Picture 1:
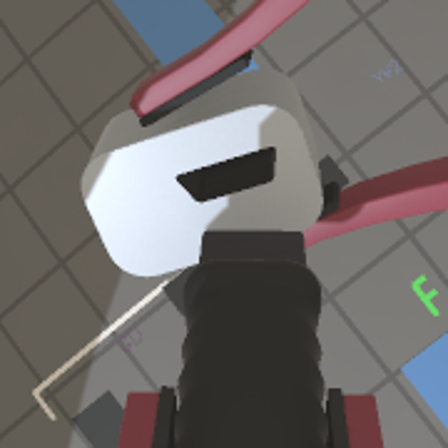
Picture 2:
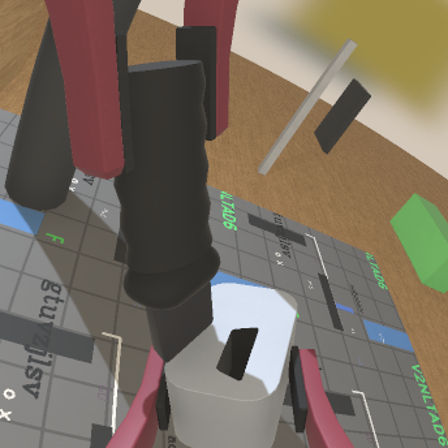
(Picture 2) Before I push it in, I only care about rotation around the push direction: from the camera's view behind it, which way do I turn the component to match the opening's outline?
Counterclockwise

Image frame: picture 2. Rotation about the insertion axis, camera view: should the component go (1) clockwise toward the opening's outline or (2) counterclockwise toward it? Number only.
2

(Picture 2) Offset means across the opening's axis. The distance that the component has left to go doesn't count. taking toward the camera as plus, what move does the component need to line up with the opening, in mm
+5.4 mm

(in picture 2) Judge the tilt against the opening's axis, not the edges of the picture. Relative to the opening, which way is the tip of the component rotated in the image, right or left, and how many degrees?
Right, 2 degrees

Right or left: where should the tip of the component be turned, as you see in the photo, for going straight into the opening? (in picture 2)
left

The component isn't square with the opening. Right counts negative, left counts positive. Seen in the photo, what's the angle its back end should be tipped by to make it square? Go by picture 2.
-2°

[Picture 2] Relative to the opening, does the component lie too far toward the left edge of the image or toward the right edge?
It lies too far toward the left edge.

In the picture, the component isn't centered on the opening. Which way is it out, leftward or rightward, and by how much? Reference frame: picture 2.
Leftward, 14.3 mm

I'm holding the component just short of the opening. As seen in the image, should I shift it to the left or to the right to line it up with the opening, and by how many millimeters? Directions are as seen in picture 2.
To the right, 14.3 mm
